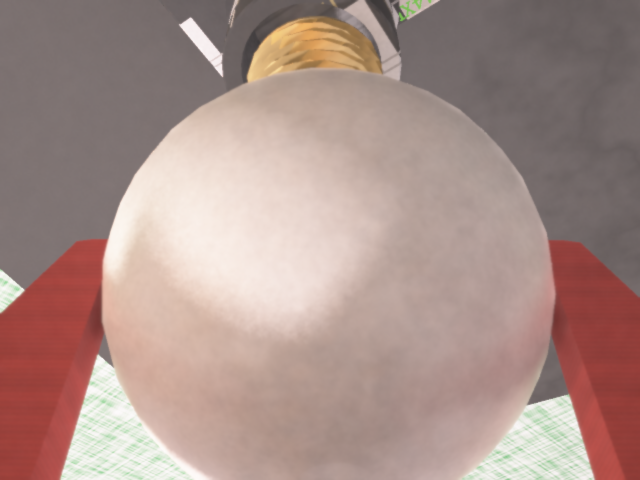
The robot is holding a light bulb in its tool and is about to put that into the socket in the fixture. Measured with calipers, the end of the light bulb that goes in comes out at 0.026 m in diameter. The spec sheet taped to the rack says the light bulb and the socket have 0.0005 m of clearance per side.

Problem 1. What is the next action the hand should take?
Shift the light bulb 0.9 mm to the left. Then guide it straight in.
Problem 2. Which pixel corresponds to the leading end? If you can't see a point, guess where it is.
(315, 78)
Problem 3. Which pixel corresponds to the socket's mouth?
(311, 71)
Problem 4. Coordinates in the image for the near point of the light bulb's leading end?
(316, 18)
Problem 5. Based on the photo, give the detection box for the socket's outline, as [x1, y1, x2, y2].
[241, 2, 381, 131]
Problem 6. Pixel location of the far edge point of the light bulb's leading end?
(314, 132)
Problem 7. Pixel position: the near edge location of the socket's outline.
(312, 2)
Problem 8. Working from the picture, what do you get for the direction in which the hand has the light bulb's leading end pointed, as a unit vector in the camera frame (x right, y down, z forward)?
[-0.01, -0.64, 0.76]
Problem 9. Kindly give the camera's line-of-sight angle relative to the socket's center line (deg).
28°
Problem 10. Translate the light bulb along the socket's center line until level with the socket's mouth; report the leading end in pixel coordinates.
(315, 73)
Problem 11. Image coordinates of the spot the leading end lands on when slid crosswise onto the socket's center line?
(311, 76)
